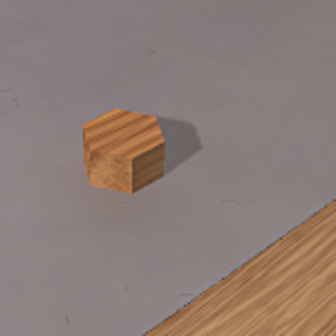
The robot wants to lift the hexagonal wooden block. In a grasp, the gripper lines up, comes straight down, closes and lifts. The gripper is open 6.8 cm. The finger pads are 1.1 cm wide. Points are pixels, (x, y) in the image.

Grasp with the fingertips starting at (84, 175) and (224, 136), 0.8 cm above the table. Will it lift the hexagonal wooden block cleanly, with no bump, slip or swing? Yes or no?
Yes
